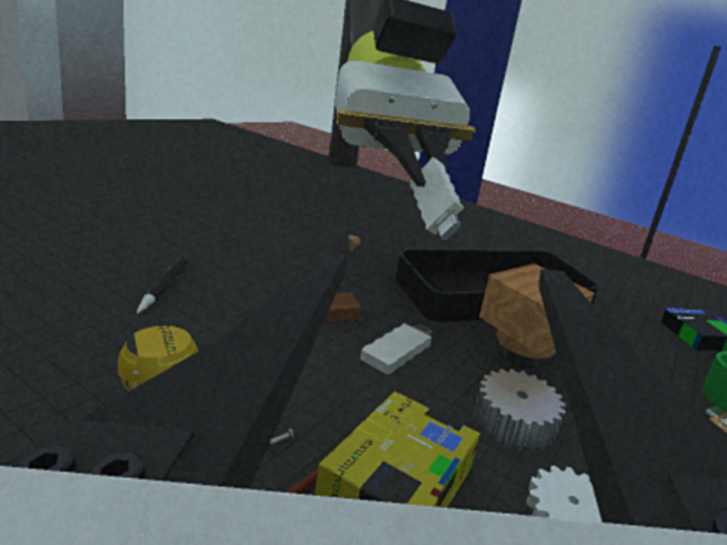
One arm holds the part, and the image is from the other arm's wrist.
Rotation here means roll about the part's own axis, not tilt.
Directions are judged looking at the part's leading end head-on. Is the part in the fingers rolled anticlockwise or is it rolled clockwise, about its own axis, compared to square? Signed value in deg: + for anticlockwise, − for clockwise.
-29
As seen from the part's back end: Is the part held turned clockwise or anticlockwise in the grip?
Anticlockwise
